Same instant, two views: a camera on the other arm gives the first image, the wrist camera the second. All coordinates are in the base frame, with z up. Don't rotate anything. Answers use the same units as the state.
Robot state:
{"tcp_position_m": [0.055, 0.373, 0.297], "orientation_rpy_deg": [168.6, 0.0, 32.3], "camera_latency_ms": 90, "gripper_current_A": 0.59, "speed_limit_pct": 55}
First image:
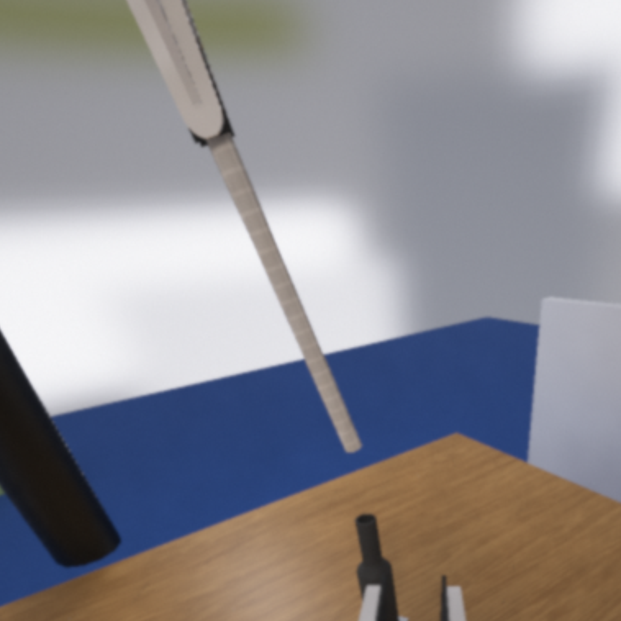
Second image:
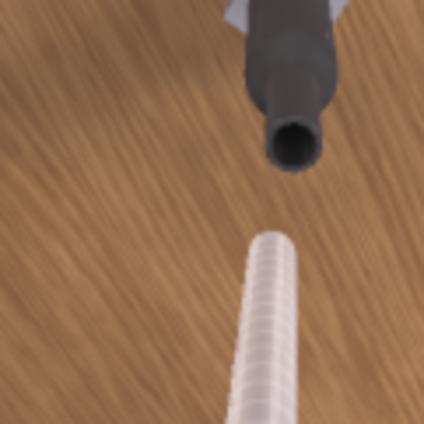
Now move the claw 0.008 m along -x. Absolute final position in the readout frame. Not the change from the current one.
[0.047, 0.373, 0.297]
